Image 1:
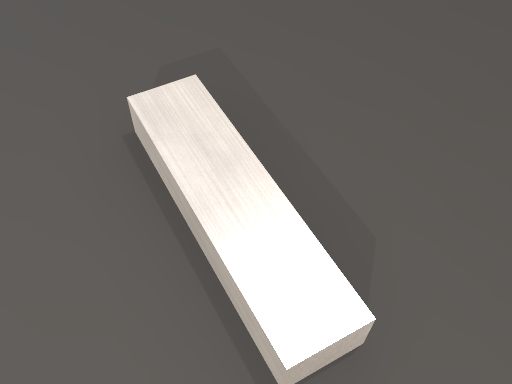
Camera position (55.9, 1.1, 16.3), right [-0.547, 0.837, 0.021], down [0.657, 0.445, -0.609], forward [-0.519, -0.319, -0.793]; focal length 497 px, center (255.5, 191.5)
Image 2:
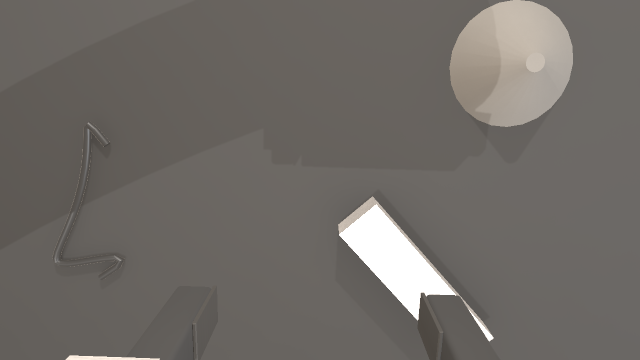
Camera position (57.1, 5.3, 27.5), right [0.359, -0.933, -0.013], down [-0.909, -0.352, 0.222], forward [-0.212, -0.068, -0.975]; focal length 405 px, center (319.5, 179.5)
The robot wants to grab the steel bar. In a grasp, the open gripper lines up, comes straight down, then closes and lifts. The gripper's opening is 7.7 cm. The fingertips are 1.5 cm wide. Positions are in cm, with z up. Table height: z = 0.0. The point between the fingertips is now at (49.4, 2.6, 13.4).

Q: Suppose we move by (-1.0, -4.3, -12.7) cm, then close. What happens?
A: It swings in the fingers, since they grip too far from its center of mass.
